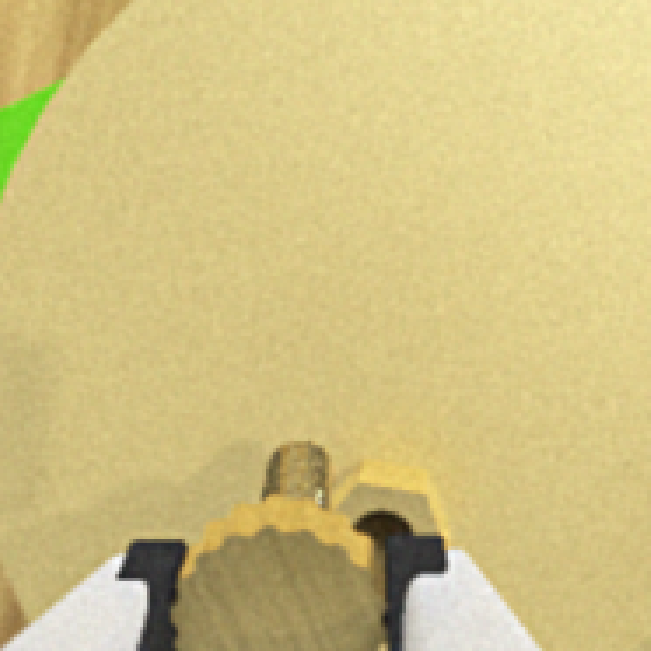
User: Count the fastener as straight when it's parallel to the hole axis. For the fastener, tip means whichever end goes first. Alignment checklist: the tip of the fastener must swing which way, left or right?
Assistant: right

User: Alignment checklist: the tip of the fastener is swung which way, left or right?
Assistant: left

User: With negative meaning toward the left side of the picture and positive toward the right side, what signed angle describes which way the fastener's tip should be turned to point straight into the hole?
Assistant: +5°

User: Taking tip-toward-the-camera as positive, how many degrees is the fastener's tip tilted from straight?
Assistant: 3 degrees

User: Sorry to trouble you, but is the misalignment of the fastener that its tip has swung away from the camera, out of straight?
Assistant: No

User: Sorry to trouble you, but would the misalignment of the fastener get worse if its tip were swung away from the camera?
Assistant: No

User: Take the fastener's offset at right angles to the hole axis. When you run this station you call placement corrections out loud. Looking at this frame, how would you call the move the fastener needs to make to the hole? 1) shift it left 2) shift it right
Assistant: 2

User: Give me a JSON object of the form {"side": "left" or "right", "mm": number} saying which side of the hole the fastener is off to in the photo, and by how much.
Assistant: {"side": "left", "mm": 12}

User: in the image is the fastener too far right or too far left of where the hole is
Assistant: too far left

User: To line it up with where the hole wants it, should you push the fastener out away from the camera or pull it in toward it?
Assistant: Push out

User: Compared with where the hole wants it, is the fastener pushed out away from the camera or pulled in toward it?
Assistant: Pulled in

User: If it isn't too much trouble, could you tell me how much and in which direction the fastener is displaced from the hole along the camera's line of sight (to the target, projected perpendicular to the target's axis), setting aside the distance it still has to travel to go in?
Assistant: 9 mm toward the camera
